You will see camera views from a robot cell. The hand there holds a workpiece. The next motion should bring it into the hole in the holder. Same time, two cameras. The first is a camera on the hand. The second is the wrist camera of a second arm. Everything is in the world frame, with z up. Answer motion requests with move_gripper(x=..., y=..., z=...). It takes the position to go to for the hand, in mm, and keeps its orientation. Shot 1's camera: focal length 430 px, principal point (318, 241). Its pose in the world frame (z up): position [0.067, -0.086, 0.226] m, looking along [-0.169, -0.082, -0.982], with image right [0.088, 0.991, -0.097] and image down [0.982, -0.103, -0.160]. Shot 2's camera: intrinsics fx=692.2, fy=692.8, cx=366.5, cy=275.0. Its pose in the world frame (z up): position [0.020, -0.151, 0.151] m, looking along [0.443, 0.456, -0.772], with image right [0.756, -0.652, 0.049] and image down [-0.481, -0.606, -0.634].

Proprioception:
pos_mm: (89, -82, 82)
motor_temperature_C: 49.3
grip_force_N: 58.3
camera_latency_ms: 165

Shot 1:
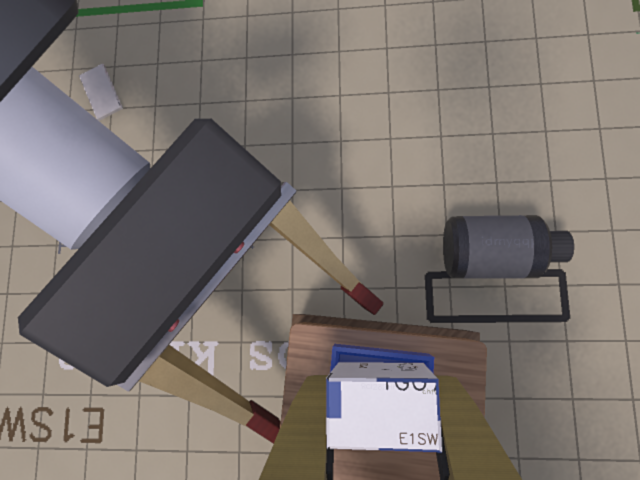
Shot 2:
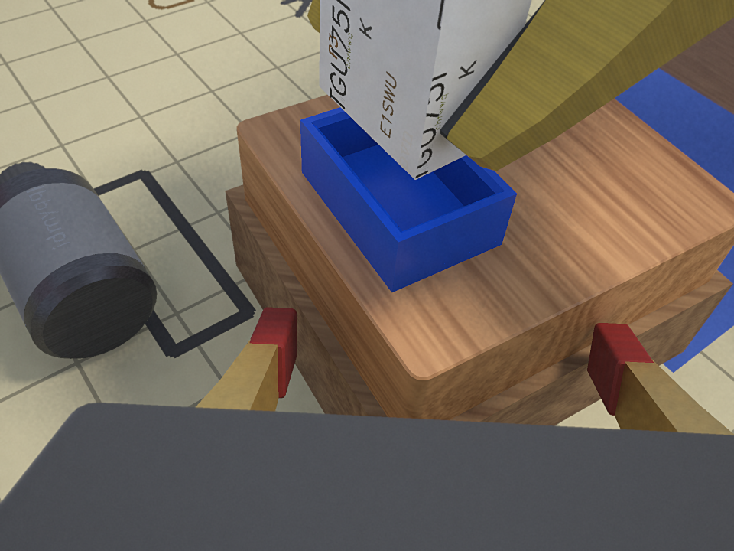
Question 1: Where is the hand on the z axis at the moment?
82 mm
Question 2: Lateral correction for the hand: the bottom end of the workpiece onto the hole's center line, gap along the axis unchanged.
move_gripper(x=90, y=-82, z=82)
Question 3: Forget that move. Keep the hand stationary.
move_gripper(x=89, y=-82, z=82)
